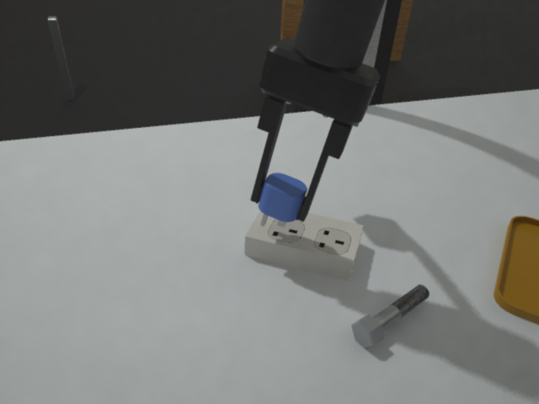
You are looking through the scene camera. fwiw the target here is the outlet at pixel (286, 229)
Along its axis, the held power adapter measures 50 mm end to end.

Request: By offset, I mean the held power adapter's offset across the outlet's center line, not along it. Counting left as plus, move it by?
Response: -14 mm
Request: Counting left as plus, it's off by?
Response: 14 mm
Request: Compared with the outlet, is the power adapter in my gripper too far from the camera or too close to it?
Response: It's too close to the camera.
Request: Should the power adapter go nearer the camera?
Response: No
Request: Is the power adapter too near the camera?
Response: Yes
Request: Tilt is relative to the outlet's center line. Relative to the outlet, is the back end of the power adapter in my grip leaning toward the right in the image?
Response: Yes
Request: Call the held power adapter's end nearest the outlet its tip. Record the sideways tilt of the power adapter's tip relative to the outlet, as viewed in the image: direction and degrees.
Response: Left, 11°
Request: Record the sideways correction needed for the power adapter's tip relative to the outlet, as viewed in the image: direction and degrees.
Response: Right, 11°
